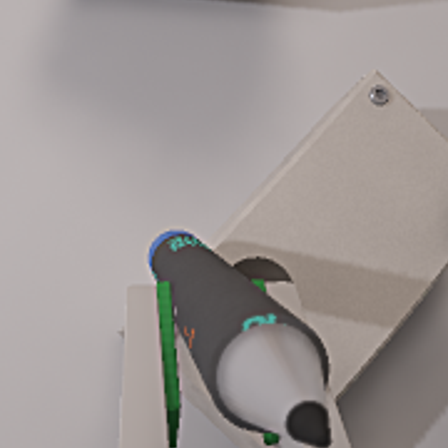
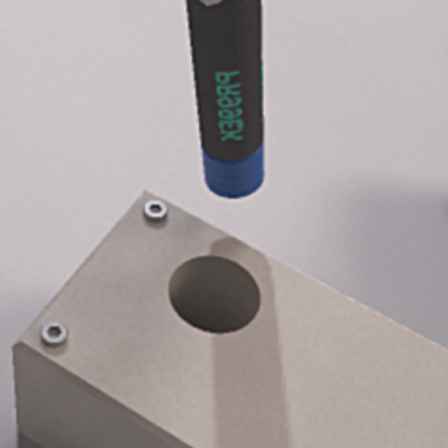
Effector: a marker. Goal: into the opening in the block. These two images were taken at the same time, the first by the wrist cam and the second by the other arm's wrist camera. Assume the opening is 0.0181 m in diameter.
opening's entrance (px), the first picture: [256, 296]
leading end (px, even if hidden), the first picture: [175, 257]
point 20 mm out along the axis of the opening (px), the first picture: [279, 290]
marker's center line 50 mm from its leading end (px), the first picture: [204, 293]
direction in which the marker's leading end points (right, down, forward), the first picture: [0.00, 0.10, 0.99]
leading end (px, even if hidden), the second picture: [234, 179]
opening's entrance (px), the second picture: [214, 293]
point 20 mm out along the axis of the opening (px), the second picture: [233, 229]
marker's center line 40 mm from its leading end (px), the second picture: [224, 14]
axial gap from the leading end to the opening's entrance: 9.7 mm
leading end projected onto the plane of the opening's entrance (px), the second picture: [225, 210]
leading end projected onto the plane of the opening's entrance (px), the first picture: [169, 261]
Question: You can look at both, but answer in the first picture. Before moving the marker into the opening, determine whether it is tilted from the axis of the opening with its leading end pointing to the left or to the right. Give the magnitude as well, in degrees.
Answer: right, 3°
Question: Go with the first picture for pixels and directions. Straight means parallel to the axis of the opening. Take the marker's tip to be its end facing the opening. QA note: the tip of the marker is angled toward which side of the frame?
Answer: Right
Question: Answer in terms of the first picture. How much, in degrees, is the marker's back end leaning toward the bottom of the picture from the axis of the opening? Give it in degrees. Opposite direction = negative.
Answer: 13
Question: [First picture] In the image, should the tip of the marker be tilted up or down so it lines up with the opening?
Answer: down
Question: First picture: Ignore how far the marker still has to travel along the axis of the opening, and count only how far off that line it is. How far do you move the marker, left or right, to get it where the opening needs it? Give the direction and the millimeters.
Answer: 19.7 mm right
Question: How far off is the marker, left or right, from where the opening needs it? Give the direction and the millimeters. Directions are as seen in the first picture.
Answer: 19.7 mm left
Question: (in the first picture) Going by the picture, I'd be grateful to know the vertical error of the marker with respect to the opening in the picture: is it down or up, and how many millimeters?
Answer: Up, 8.2 mm
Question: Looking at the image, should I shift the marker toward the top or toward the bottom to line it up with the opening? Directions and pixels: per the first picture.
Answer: Shift it toward the bottom of the image.
